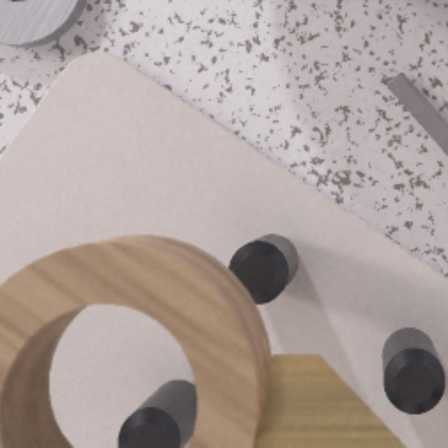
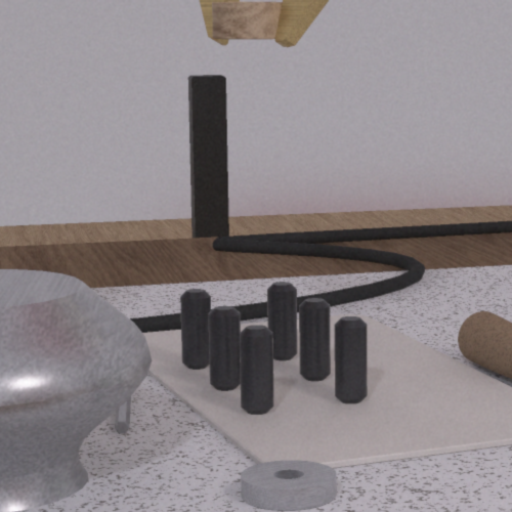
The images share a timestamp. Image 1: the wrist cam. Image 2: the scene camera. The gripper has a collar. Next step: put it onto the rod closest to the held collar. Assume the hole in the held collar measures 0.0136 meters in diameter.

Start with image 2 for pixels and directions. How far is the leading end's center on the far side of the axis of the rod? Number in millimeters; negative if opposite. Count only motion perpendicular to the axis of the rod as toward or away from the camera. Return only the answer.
1
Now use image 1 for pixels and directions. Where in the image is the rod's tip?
(256, 273)
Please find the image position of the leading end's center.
(135, 377)
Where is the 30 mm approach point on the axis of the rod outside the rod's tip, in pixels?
(231, 293)
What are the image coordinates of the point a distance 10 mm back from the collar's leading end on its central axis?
(100, 406)
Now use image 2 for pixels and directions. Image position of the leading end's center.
(249, 38)
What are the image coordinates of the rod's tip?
(256, 327)
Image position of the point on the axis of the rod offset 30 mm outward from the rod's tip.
(254, 231)
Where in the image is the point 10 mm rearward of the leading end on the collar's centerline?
(248, 4)
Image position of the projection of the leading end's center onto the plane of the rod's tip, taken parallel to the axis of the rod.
(254, 326)
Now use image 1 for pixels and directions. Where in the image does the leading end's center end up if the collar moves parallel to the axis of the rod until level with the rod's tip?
(261, 274)
